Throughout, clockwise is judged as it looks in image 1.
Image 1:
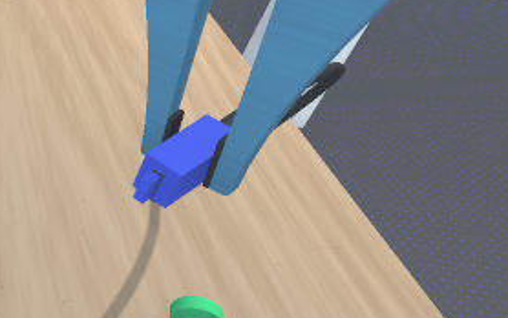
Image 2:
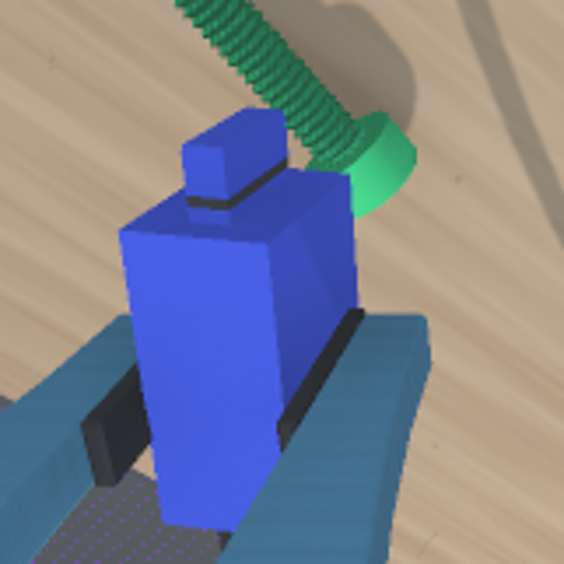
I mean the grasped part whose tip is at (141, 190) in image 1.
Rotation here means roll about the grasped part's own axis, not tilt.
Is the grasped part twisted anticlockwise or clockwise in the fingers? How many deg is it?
Clockwise, 6°
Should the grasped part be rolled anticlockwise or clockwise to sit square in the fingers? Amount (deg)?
Anticlockwise, 6°
